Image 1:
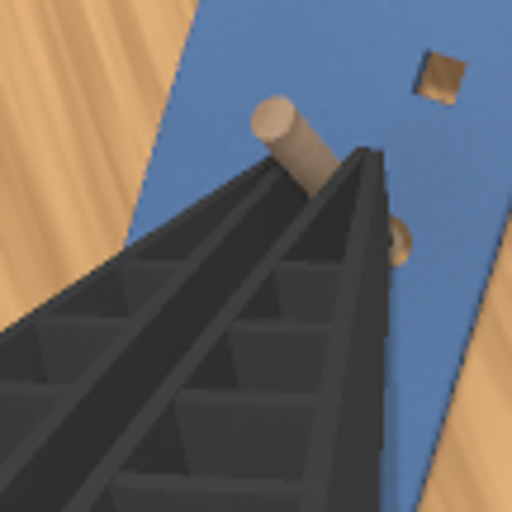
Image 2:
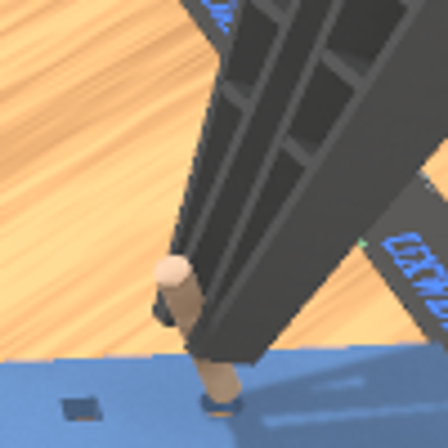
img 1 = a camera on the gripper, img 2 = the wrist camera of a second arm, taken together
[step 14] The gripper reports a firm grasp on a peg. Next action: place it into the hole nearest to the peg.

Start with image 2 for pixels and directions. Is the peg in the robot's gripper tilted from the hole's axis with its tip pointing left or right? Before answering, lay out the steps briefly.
Tip at (224, 388)
20 mm back along its center line: (185, 300)
If it were straight, that would be at (243, 252)
The difference has a component of 50.8 px left
At about 8.74 px/mm, that's 50.8 / 8.74 = 5.8 mm
Its tail end leans asin(5.8 / 20) = 17° that way, so its tip points right
So: Right
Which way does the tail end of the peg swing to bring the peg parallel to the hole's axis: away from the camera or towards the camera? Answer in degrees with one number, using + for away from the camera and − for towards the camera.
24
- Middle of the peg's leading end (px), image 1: (382, 245)
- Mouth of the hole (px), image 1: (385, 242)
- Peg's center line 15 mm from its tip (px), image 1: (324, 178)
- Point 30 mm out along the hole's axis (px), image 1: (294, 264)
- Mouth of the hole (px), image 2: (221, 403)
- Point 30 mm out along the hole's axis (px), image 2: (251, 196)
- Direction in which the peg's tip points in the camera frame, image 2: [0.39, 0.51, 0.77]
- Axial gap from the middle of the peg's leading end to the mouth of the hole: 2.0 mm
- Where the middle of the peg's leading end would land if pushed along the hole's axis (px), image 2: (222, 401)
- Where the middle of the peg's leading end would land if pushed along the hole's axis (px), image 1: (388, 244)
